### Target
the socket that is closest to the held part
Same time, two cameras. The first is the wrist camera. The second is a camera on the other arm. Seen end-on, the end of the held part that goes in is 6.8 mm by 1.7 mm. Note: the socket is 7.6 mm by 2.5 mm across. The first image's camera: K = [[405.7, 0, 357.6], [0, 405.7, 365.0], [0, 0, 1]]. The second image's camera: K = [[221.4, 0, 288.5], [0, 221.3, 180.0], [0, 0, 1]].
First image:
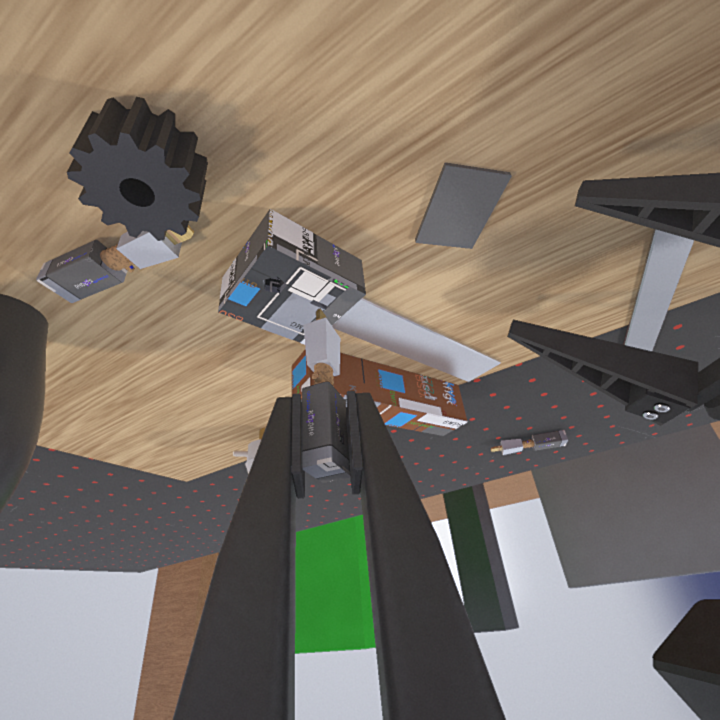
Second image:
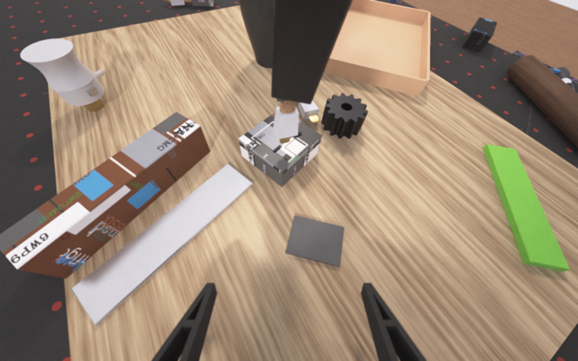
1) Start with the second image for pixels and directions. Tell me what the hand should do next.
Roll the held part 30° counterclockwise, as seen from its tail end. Shift the held part 4.3 mm left and 1.1 mm away from the camera. Then push it straight in.
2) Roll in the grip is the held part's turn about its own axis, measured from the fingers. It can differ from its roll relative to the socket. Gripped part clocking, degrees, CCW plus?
+24°
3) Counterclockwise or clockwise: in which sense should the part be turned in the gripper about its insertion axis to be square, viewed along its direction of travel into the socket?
Clockwise
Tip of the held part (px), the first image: [321, 312]
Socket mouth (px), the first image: [319, 305]
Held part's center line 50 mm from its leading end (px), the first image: [325, 436]
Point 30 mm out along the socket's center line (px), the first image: [322, 369]
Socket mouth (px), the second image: [277, 148]
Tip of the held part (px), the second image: [284, 142]
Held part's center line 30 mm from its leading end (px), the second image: [288, 103]
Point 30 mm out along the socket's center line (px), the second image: [277, 112]
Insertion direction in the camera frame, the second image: [-0.05, 0.53, 0.85]
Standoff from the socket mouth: 7.5 mm
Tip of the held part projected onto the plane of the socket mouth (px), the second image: [284, 150]
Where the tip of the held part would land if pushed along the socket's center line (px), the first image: [321, 297]
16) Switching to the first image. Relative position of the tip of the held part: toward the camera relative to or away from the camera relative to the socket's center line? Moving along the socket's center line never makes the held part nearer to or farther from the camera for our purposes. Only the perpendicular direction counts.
Toward
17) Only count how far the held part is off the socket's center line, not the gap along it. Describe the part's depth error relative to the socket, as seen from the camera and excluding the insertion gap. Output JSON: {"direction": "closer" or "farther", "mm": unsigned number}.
{"direction": "closer", "mm": 4.4}
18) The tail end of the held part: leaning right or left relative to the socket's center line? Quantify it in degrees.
0°
